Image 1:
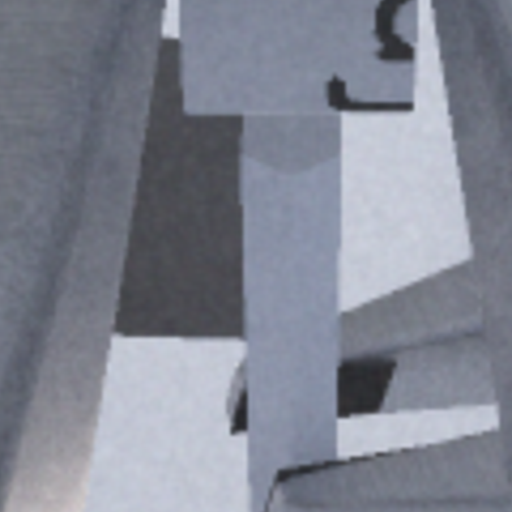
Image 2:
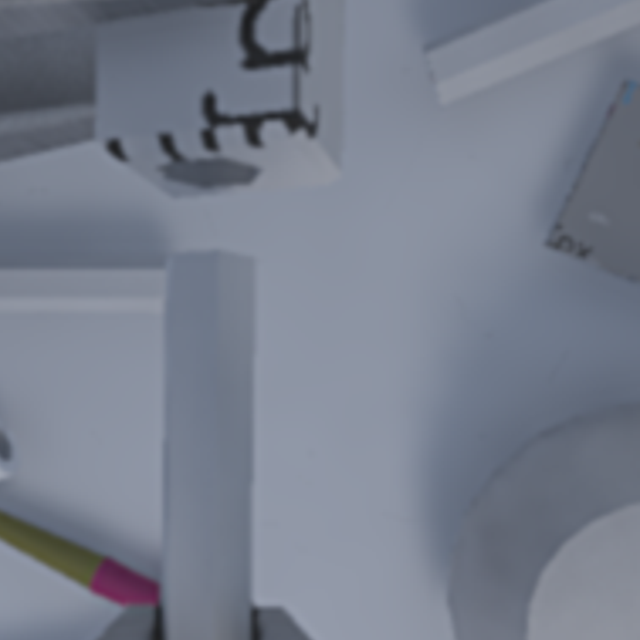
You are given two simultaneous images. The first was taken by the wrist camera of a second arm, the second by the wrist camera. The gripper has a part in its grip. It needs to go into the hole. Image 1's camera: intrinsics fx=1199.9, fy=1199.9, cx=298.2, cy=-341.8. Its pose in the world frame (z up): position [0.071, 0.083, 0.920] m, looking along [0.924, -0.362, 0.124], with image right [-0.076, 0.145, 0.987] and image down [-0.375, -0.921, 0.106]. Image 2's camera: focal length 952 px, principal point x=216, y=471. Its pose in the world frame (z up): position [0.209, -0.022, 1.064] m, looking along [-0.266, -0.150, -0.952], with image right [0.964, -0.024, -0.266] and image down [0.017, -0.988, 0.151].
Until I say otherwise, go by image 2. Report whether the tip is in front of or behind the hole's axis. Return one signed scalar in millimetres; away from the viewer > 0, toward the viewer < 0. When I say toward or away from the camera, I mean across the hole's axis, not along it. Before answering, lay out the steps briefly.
Image 2: tip at x=210, y=260, hole at x=211, y=173
Image 1: tip at x=291, y=132, hole at x=296, y=49
Let g be the gap along the axis, d the offset away from image 2's camera, and s the offset to the right in image 2
s ≈ 0.0 mm
In image 2 it looks 10.8 mm out along the axis: 0.96 g + 0.29 d = 10.8
In image 1 it looks -0.5 mm across the axis (right is positive): -0.94 d - 0.35 s = -0.5
Solving: g = 11.1 mm, d = 0.5 mm
So: 0.5
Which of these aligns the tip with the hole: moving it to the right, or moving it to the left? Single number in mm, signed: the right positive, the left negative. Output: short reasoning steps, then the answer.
Tip at x=210, y=260, hole at x=211, y=173
Gap along the axis ≈ 11.2 mm
Pushed straight in, it lands at x=211, y=174
Its miss has a component of 0.3 px to the left
Scale that way ≈ 7.68 px/mm
Offset = 0.3 / 7.68 = 0.0 mm
So: 0.0
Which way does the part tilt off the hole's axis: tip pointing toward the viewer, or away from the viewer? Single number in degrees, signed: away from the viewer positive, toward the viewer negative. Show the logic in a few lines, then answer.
If it were straight, the part would be seen about 78° from end-on
It's seen about 78° from end-on
Its back end leans 78 - 78 = 0°
So: 0
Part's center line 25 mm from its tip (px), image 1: x=292, y=296
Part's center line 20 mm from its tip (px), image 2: x=208, y=412
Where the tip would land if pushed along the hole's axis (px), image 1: x=291, y=51
